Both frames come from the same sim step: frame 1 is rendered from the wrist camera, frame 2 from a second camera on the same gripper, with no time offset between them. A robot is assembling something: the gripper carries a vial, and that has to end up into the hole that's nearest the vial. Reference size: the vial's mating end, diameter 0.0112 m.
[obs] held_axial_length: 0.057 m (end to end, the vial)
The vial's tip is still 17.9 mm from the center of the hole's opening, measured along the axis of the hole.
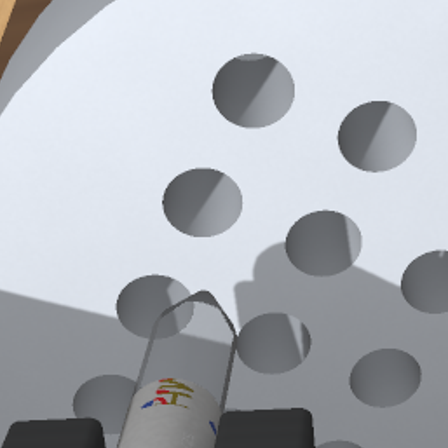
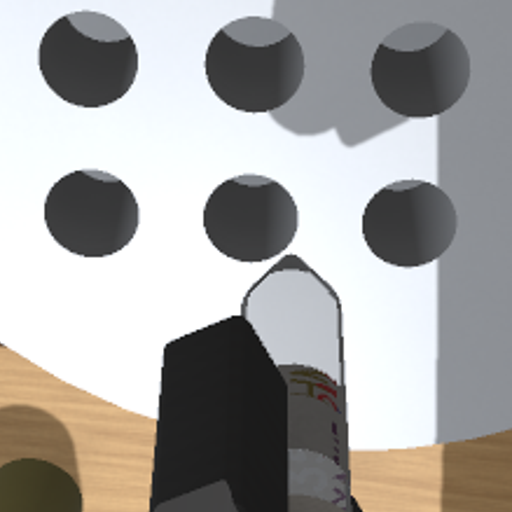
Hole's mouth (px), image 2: (250, 219)
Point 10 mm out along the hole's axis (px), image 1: (202, 237)
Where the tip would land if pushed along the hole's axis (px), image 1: (204, 234)
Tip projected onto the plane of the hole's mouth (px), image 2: (290, 203)
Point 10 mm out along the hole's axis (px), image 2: (249, 252)
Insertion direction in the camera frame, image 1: [-0.14, -0.45, 0.88]
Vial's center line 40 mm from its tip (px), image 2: (292, 482)
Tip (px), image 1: (203, 298)
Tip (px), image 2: (290, 264)
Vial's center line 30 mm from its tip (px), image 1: (172, 428)
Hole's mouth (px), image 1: (202, 203)
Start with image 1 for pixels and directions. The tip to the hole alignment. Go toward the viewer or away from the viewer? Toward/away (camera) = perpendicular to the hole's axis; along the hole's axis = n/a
Toward
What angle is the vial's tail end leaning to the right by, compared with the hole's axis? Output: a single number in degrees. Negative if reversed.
-7
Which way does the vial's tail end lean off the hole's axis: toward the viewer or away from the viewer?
Toward
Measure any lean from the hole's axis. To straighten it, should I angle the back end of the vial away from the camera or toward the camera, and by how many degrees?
Away from the camera, 2 degrees
